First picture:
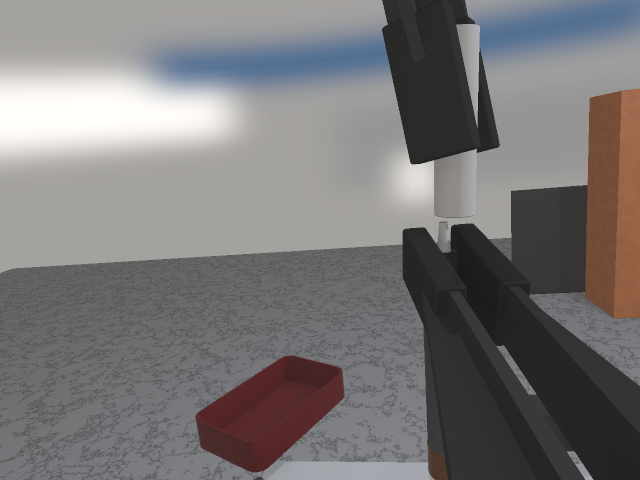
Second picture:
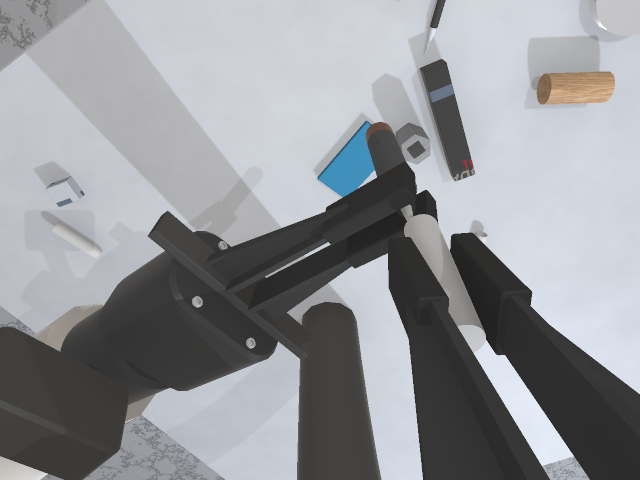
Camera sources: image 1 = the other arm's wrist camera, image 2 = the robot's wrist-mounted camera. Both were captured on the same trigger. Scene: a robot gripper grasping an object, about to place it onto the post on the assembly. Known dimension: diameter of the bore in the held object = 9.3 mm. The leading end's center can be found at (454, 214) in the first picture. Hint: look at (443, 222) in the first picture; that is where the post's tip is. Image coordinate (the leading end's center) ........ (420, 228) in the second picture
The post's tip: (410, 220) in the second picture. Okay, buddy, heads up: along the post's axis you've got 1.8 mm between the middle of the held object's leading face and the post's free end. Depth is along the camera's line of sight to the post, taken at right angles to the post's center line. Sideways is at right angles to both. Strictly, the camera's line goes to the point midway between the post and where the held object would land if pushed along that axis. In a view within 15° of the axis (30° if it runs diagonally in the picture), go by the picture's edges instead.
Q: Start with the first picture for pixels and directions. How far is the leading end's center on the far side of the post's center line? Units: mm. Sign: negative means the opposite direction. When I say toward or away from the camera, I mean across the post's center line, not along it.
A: 2.5
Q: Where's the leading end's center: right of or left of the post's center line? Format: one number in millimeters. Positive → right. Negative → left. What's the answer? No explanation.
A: 3.3
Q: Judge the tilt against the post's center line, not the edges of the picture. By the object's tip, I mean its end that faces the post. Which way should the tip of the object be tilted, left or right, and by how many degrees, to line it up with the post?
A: Right, 2 degrees
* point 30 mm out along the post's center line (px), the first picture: (440, 121)
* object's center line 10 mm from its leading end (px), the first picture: (454, 182)
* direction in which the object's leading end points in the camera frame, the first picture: [0.05, 0.98, 0.21]
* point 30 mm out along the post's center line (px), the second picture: (429, 271)
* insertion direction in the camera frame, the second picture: [-0.02, -0.54, 0.84]
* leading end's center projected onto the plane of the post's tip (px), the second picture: (419, 225)
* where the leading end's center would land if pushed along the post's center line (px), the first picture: (454, 220)
